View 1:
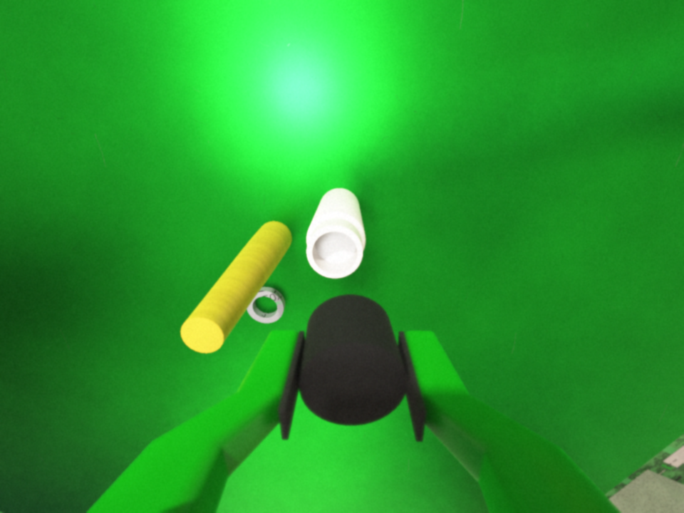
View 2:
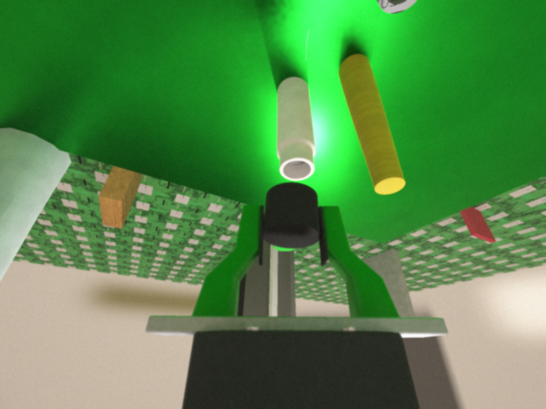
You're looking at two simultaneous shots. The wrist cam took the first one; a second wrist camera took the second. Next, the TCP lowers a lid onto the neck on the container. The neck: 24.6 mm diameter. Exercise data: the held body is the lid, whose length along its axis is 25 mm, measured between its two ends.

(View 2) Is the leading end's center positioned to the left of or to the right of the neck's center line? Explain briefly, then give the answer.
Leading end at [291, 197], neck at [296, 170]
Gap along the axis ≈ 34.6 mm
Pushed straight on, it lands at [290, 153]
Its miss has a component of 5.9 px to the left
Scale that way ≈ 1.48 px/mm
Offset = 5.9 / 1.48 = 4.0 mm
Final answer: Left
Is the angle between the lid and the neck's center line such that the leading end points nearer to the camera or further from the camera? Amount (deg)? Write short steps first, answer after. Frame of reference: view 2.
If it were straight, the lid would be seen about 56° from end-on
It's seen about 55° from end-on
Its tail end leans 56 - 55 = 1° nearer to the camera, so its leading end points further from the camera
Final answer: Further, 1°
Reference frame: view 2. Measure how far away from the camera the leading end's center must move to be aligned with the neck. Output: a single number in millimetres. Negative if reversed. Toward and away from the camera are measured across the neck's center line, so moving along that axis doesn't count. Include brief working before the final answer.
View 2: leading end at [291, 197], neck at [296, 170]
View 1: leading end at [349, 330], neck at [334, 253]
Let g be the gap along the axis, d the offset away from view 2's camera, and s the offset to the right in view 2
s ≈ -4.0 mm
In view 2 it looks 15.4 mm out along the axis: 0.76 g + 0.65 d + 0.01 s = 15.4
In view 1 it looks 26.4 mm out along the axis: 0.35 g - 0.91 d + 0.22 s = 26.4
Solving: g = 34.6 mm, d = -16.7 mm
Final answer: 16.7
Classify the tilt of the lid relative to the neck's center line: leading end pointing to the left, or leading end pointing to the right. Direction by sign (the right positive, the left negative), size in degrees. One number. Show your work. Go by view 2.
Leading end at [291, 197]
20 mm back along its center line: [291, 228]
If it were straight, that would be at [292, 229]
The difference has a component of 1.5 px to the left
At about 1.9 px/mm, that's 1.5 / 1.9 = 0.8 mm
Its tail end leans asin(0.8 / 20) = 2° that way, so its leading end points to the right
Final answer: 2
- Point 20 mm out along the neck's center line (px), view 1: [332, 271]
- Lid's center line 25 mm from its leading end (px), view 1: [353, 387]
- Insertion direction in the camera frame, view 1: [0.01, -0.36, 0.93]
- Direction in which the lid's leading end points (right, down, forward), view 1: [-0.03, -0.37, 0.93]
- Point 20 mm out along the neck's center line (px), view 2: [298, 193]
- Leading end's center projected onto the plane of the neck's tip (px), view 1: [348, 285]
